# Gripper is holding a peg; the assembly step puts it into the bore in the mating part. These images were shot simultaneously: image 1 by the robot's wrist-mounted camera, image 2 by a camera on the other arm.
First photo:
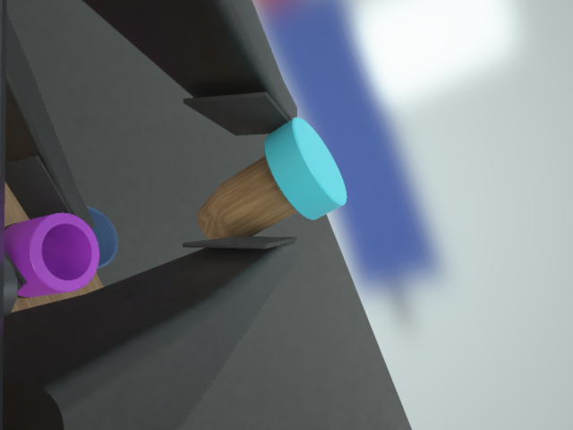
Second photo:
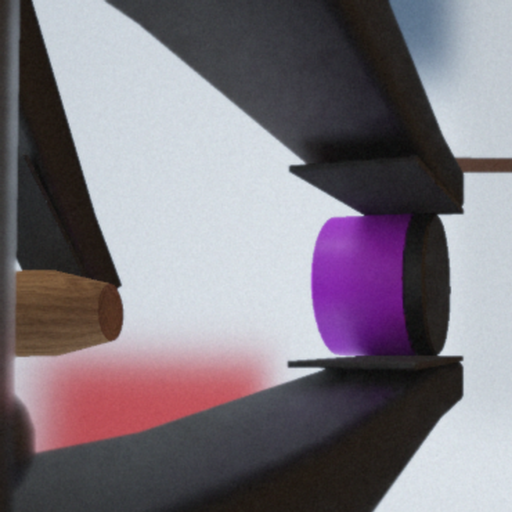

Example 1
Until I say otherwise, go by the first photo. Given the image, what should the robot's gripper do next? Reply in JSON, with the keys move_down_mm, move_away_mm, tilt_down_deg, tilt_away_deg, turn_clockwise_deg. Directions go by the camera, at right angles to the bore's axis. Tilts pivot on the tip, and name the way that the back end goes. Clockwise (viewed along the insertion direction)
{"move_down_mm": -0.1, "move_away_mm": -6.4, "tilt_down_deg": 16, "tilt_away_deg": 7, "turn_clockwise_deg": 0}

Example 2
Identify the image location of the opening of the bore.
(68, 251)

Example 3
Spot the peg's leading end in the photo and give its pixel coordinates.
(211, 224)

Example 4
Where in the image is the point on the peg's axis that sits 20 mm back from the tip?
(252, 200)

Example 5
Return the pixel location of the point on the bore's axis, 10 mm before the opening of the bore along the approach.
(87, 248)

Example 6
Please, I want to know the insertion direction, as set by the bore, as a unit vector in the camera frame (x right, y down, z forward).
[-0.94, 0.17, 0.30]

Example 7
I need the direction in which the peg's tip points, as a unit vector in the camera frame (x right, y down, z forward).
[-0.81, 0.44, 0.39]

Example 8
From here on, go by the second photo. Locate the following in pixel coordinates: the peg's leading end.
(111, 312)

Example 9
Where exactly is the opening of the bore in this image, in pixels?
(338, 286)

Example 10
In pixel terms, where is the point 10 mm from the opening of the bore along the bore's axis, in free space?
(299, 287)

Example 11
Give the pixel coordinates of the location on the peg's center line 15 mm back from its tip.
(50, 313)

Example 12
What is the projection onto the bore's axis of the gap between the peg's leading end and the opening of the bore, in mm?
64.4

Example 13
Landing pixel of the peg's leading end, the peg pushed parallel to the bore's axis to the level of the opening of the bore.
(342, 311)

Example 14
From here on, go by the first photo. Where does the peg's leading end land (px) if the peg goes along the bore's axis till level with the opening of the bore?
(81, 249)

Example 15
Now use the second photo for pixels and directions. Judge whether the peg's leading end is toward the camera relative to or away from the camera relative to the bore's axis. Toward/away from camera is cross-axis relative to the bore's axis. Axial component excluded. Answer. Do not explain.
Away

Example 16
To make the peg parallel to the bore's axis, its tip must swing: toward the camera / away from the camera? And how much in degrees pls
18° toward

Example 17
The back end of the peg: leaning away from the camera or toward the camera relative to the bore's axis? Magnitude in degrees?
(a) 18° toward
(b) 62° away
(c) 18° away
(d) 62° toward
a

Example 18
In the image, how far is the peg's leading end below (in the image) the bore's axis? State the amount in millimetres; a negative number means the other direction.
5.9
